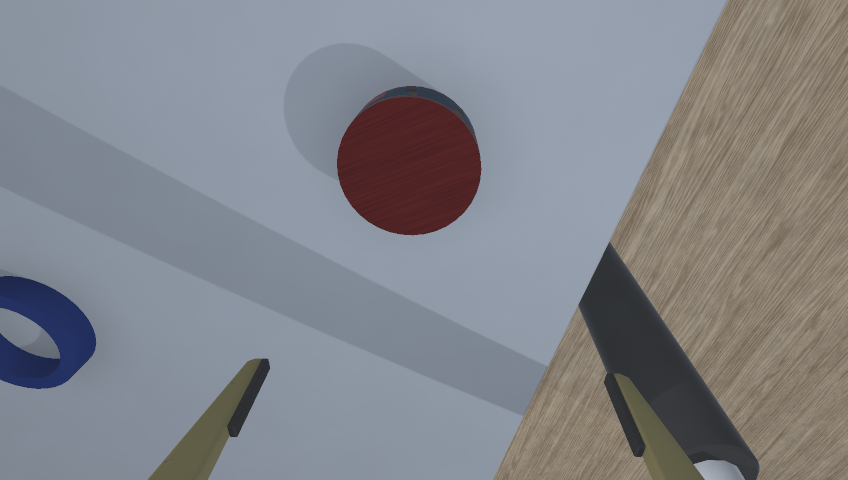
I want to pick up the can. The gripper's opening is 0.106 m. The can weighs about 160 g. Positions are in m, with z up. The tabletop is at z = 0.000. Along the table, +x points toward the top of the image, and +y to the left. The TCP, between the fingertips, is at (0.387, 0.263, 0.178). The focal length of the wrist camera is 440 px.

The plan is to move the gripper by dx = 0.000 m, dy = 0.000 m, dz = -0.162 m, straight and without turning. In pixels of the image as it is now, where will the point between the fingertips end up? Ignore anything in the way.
(441, 183)

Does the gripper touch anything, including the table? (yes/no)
yes

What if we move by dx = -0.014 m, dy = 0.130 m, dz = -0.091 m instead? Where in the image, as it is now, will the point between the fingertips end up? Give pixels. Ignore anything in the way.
(190, 254)

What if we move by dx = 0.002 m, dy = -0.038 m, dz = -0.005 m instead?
(553, 357)
